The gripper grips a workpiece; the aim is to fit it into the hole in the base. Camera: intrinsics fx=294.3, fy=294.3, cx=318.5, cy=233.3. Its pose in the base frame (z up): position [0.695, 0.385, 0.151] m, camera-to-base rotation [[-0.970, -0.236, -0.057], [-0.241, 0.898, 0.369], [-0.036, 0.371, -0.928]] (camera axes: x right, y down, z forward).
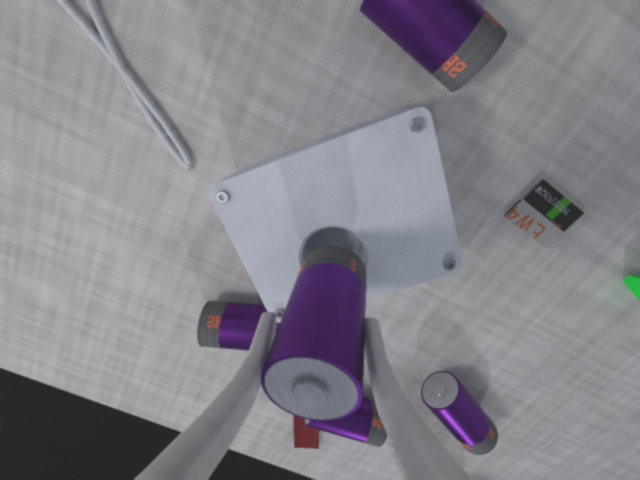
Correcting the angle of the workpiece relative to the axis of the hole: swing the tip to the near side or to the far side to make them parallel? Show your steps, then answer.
Tip at (333, 273)
50 mm back along its center line: (310, 390)
If it were straight, that would be at (335, 377)
The difference has a component of 15.5 px to the far side
At about 3.04 px/mm, that's 15.5 / 3.04 = 5.1 mm
Its back end leans asin(5.1 / 50) = 6° that way, so its tip points to the near side
So: far side
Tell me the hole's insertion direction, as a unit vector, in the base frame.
[0.00, 0.00, -1.00]
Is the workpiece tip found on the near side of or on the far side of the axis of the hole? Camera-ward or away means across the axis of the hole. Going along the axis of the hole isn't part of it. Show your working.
Tip at (333, 273), hole at (333, 257)
Gap along the axis ≈ 9.1 mm
Pushed straight in, it lands at (333, 262)
Its miss has a component of 5.1 px to the far side
Scale that way ≈ 2.12 px/mm
Offset = 5.1 / 2.12 = 2.4 mm
So: far side
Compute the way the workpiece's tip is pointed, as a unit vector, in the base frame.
[-0.09, -0.13, -0.99]
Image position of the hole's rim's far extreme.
(333, 285)
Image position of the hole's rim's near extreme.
(332, 228)
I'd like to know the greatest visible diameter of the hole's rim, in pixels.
63 px
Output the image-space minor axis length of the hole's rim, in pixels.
57 px
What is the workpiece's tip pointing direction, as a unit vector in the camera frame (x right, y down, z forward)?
[0.16, -0.46, 0.87]
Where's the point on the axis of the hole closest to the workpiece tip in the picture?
(333, 268)
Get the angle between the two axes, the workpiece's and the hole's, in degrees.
9°
